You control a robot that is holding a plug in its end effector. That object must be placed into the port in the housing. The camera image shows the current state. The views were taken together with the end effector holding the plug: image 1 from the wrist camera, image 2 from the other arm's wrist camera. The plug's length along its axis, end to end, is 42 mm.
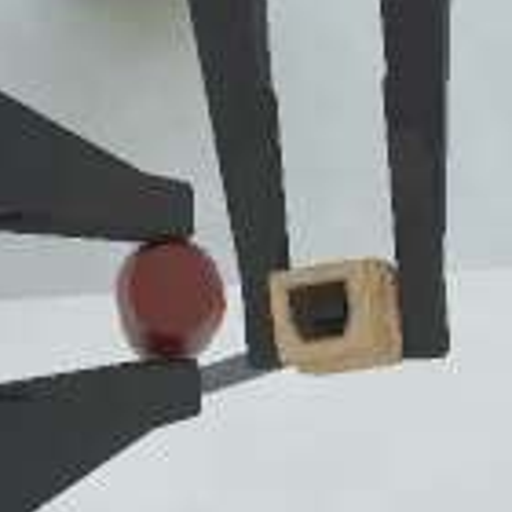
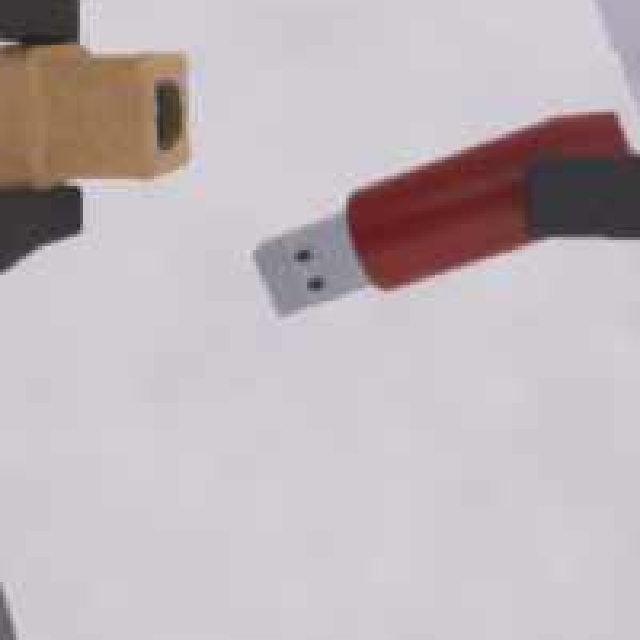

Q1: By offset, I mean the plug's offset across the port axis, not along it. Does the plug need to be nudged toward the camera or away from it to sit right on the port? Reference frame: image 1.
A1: Toward it
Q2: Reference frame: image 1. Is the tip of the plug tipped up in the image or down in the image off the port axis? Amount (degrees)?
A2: down, 6°
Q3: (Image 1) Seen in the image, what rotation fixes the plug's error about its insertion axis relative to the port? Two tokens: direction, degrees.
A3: clockwise 7
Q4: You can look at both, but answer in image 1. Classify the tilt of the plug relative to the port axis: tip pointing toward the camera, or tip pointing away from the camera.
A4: away
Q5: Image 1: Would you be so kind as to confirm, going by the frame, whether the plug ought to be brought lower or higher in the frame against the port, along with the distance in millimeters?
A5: Higher, 6 mm
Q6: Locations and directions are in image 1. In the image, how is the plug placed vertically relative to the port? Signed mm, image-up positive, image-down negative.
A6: -6 mm
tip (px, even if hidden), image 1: [166, 324]
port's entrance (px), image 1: [319, 311]
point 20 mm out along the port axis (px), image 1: [283, 302]
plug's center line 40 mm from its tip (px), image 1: [171, 292]
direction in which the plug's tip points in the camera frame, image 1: [-0.17, 0.14, 0.98]
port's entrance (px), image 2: [169, 114]
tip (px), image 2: [272, 274]
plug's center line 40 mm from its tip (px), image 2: [612, 156]
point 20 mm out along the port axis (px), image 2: [333, 114]
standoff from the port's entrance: 12 mm
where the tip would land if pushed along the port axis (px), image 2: [173, 269]
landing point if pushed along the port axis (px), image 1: [195, 328]
